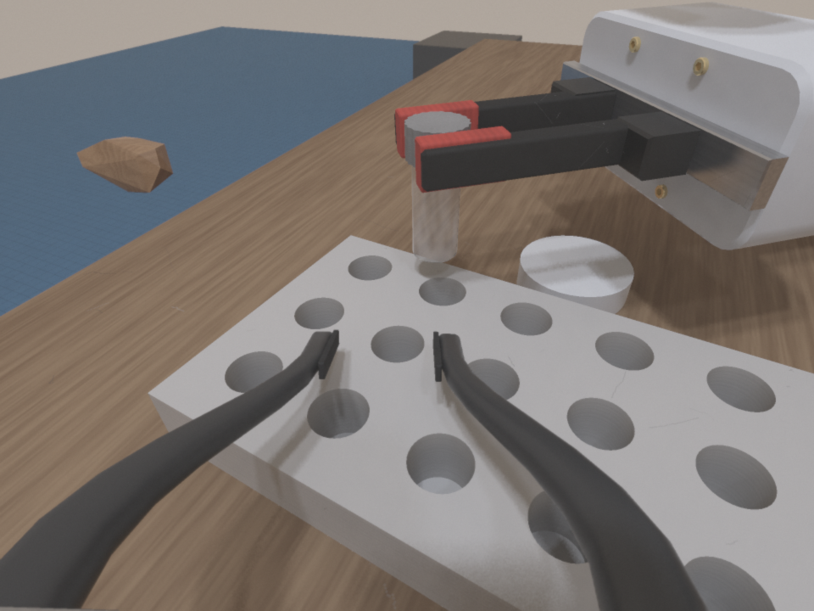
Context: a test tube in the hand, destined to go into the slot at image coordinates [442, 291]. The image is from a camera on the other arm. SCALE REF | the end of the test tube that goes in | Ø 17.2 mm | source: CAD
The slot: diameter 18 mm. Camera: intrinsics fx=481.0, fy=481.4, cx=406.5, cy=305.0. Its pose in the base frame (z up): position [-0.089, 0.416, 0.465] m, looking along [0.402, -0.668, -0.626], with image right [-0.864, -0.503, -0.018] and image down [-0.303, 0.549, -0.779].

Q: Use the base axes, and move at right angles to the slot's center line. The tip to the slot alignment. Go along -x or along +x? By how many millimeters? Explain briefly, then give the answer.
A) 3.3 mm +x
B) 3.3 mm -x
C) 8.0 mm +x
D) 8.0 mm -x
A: Move right ≈ 3.3 mm, along [-0.90, -0.44, 0.00]
Move to the far side ≈ -11.5 mm, along [0.44, -0.90, 0.00]
x: 3.3 × -0.9 + -11.5 × 0.44 = -8.0 mm
Final answer: D
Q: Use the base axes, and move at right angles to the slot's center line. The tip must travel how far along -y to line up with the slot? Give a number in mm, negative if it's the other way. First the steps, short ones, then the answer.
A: Move right ≈ 3.3 mm, along [-0.90, -0.44, 0.00]
Move to the far side ≈ -11.5 mm, along [0.44, -0.90, 0.00]
y: 3.3 × -0.44 + -11.5 × -0.9 = 8.9 mm
Final answer: -8.9
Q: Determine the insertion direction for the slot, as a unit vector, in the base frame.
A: [0.00, 0.00, -1.00]
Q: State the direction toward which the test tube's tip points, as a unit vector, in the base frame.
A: [0.00, 0.00, -1.00]
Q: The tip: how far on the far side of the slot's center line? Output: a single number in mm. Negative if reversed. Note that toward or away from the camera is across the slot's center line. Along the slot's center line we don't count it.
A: 11.5
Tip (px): (434, 252)
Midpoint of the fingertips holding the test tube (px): (407, 148)
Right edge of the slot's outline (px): (466, 291)
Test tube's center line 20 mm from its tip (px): (435, 204)
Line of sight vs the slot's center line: 53°
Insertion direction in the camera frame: [0.02, 0.78, 0.63]
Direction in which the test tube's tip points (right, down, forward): [0.02, 0.78, 0.63]
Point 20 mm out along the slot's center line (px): (444, 246)
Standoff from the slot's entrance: 10.1 mm
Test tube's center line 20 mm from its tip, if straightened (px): (435, 204)
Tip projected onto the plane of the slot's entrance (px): (434, 273)
